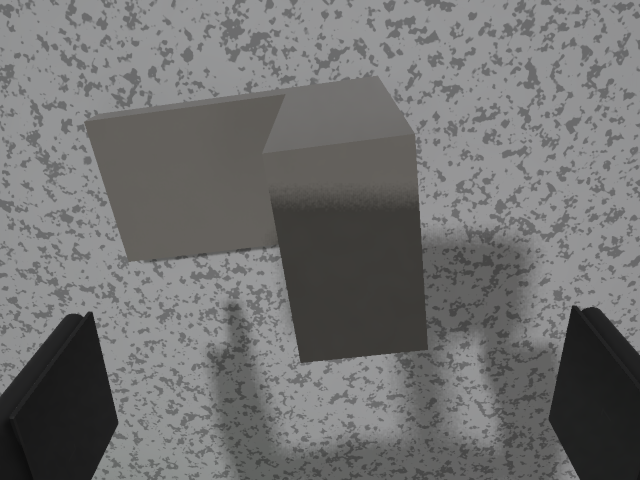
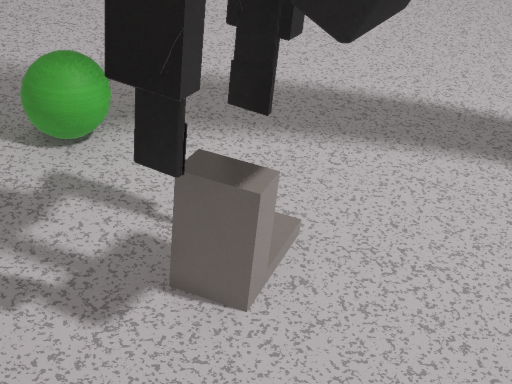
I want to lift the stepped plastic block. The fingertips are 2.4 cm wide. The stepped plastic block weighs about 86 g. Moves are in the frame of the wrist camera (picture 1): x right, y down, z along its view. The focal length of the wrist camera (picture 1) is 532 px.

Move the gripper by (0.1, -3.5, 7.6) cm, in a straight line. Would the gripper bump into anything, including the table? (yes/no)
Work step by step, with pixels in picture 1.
Path of the gripper's tip: (331, 367) to (328, 196)
Height above the table: 7.9 cm to -0.5 cm
After 6.9 cm, a finger hits the stepped plastic block at (200, 253).
Answer: yes

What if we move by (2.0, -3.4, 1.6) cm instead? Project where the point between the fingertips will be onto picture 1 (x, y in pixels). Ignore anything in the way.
(428, 180)

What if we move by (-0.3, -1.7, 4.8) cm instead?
(316, 256)

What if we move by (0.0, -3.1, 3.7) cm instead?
(327, 200)

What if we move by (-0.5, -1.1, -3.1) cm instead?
(296, 336)

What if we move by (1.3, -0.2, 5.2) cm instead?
(374, 314)

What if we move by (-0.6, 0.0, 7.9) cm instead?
(308, 308)

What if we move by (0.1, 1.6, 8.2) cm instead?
(329, 355)

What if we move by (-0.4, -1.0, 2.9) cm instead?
(309, 292)
